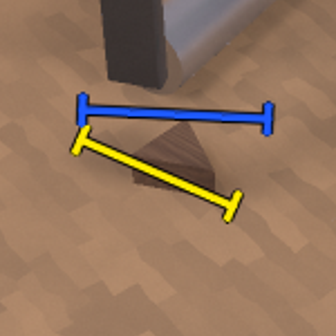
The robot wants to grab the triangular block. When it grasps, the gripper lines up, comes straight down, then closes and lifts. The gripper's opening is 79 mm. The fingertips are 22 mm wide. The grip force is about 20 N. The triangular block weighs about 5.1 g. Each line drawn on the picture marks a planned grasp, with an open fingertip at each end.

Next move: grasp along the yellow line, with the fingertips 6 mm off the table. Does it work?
Yes
